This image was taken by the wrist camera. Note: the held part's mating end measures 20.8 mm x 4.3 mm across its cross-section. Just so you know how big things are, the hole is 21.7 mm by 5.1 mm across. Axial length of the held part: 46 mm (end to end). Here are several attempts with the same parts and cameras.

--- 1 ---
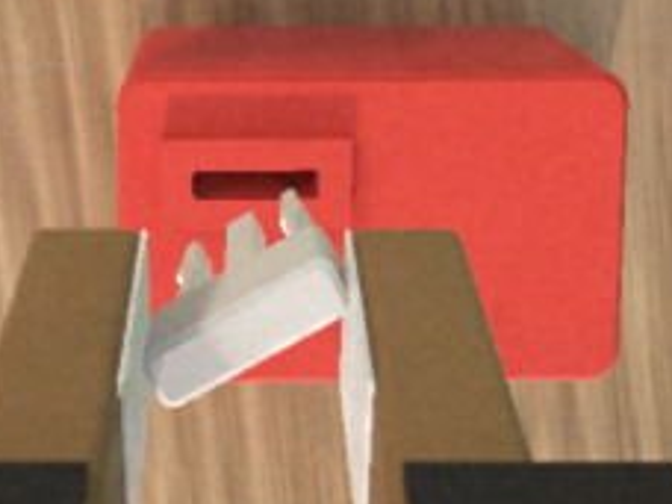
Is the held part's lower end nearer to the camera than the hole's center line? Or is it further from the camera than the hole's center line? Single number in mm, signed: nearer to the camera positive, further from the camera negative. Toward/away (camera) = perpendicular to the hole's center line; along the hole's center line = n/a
-1

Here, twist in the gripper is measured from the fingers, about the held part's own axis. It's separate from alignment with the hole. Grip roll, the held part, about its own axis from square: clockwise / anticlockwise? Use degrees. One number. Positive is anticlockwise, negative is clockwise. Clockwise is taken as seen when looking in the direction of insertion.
28.8

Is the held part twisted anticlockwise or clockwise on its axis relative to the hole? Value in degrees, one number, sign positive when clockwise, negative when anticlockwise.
-28.8

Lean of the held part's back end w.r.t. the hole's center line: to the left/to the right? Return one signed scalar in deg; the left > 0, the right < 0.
0.4
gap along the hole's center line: 16 mm

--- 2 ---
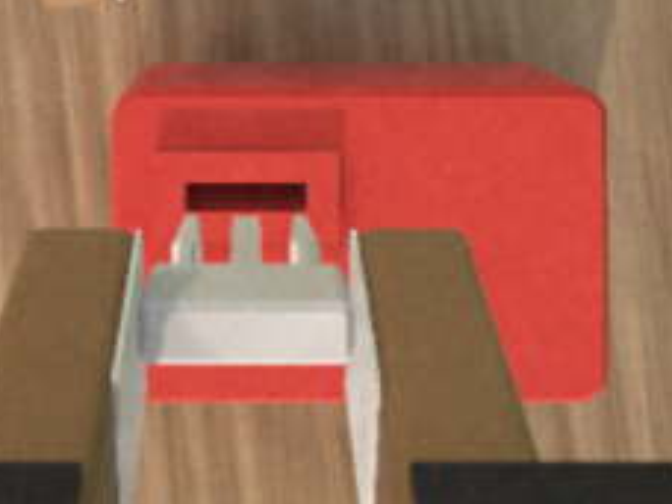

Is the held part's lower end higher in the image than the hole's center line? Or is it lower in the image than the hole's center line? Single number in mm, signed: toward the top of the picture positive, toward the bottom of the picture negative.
0

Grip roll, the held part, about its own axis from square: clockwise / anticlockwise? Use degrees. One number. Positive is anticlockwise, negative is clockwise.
0.0

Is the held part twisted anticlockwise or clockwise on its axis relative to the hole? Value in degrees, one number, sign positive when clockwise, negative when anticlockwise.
0.0

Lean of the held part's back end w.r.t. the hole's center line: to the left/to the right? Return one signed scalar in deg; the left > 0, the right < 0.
0.0

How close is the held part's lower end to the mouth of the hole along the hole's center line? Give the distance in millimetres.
Unclear from nearly end-on: about 12 to 33 mm. A side view would help.

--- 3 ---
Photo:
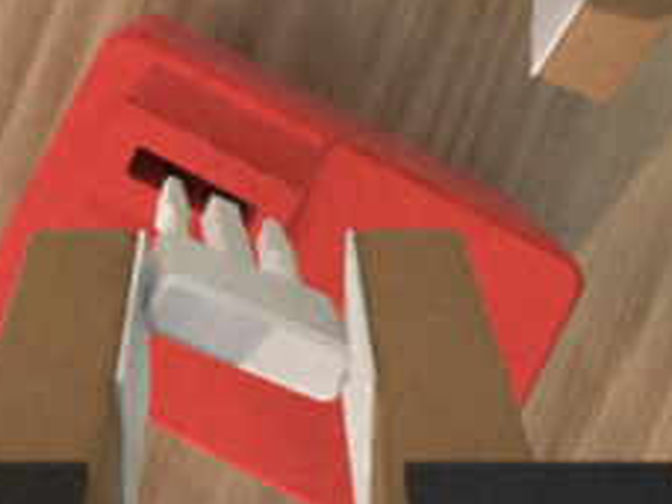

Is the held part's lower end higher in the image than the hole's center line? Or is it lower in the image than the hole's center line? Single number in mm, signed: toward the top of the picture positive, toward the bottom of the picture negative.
-2

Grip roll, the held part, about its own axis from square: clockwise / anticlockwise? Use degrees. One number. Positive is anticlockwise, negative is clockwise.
-24.9

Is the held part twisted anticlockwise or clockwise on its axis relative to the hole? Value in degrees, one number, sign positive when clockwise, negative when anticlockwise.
-2.9

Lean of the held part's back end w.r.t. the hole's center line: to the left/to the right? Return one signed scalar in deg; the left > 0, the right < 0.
-6.2

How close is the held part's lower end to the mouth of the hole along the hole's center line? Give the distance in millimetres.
Unclear from nearly end-on: about 0 to 16 mm. A side view would help.

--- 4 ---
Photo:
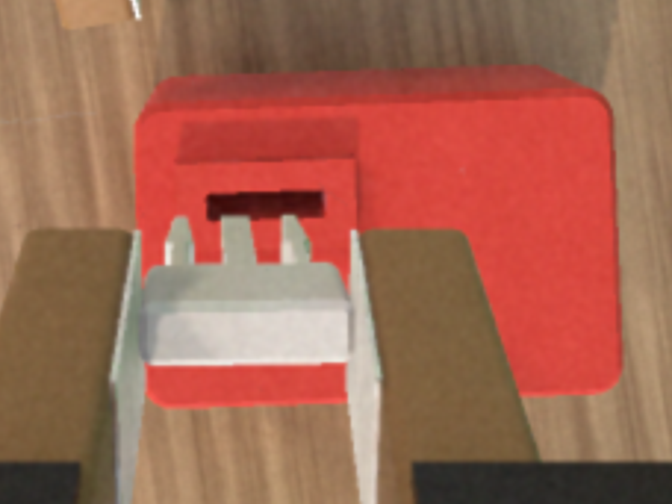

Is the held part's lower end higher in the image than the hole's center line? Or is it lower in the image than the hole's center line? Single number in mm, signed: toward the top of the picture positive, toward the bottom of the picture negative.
3

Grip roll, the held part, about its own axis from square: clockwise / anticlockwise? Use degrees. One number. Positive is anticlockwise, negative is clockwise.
0.0

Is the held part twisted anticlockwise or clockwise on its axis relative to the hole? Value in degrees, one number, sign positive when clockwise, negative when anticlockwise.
1.9

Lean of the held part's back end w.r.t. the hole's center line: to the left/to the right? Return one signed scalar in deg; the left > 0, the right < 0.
-2.5

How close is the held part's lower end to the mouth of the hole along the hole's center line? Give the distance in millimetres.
Unclear from nearly end-on: about 18 to 40 mm. A side view would help.

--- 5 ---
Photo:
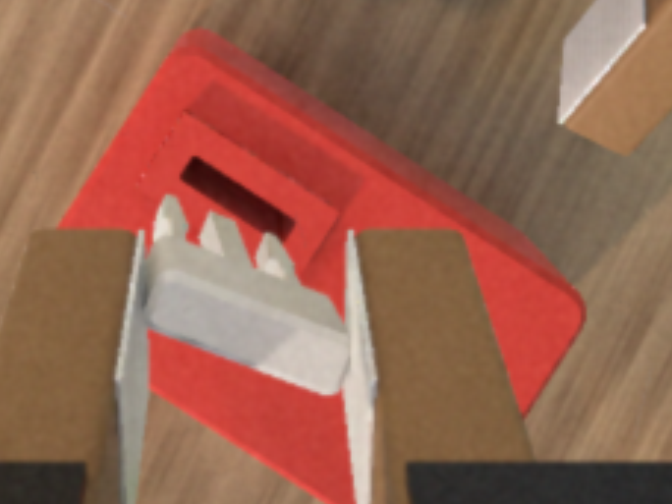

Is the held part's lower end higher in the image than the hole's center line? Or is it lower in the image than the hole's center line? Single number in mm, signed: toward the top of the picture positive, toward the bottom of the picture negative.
1

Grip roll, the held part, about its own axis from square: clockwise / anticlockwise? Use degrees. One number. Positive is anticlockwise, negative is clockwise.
-22.6

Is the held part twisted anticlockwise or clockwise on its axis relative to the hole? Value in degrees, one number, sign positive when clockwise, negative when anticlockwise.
-10.3

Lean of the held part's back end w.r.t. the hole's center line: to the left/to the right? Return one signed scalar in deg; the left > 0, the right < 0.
-6.5

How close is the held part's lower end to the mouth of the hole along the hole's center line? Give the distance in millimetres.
Unclear from nearly end-on: about 12 to 33 mm. A side view would help.

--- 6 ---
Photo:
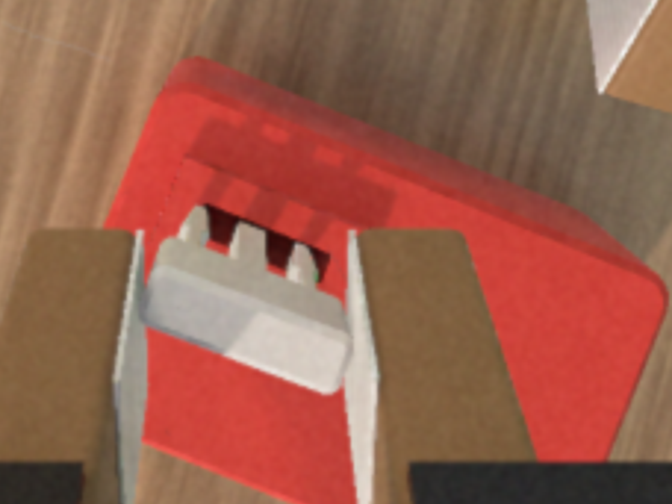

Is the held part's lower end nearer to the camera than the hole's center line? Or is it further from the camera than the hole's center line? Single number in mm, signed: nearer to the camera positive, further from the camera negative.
1

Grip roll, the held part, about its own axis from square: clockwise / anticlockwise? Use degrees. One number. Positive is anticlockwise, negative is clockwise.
-20.3

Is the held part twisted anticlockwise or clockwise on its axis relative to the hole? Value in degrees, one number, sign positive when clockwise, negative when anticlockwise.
-1.9

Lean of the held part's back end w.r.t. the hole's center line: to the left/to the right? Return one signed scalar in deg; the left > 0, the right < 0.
0.2
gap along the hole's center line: 0 mm

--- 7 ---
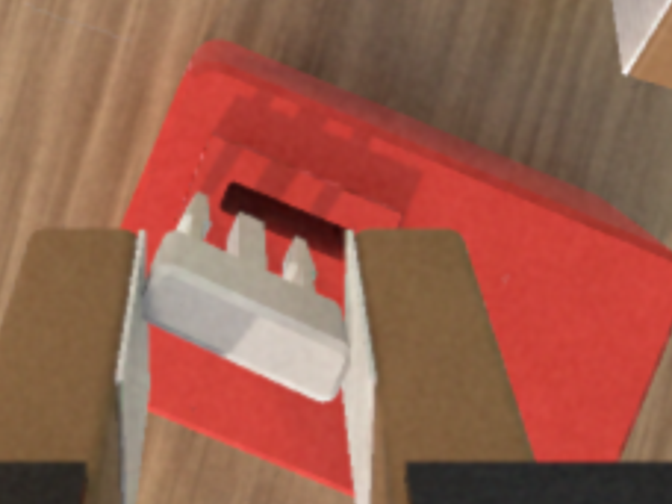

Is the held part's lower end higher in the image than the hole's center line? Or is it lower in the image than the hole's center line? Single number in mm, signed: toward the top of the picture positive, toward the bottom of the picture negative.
-1

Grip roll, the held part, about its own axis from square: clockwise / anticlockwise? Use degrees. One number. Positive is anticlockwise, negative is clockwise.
-24.5

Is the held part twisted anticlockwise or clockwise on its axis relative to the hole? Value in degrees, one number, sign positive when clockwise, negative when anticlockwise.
1.8

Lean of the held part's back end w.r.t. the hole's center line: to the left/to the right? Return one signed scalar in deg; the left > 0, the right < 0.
0.0

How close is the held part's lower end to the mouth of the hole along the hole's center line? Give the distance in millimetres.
Unclear from nearly end-on: about 0 to 13 mm. A side view would help.
